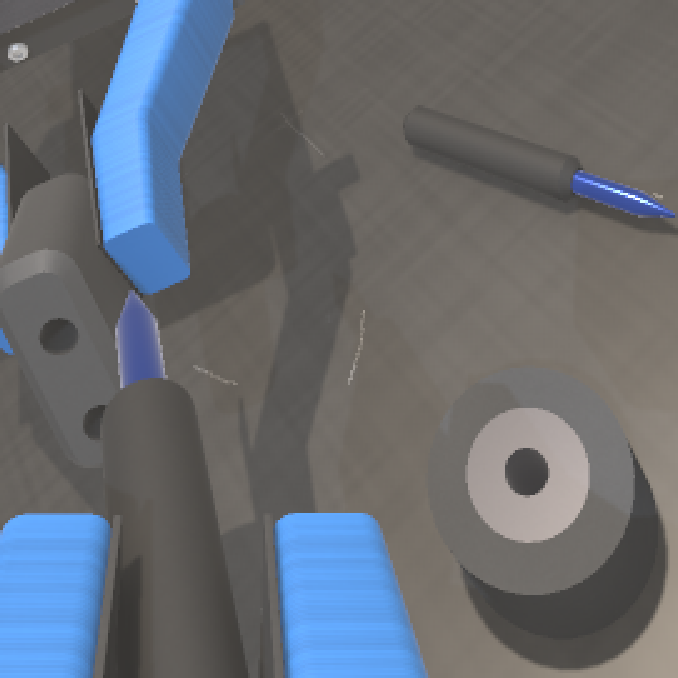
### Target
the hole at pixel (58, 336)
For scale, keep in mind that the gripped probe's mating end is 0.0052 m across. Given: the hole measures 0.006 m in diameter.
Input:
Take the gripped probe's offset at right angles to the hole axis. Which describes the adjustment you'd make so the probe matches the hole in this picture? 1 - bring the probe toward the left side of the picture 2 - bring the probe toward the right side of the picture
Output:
1
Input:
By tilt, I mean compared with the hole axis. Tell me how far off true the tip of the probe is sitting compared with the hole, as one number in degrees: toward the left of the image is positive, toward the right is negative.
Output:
9°
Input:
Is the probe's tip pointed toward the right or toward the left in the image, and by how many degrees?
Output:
Toward the left, 9°
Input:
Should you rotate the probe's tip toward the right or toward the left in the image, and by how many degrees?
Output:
Toward the right, 9°
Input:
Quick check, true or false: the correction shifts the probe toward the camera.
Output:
False
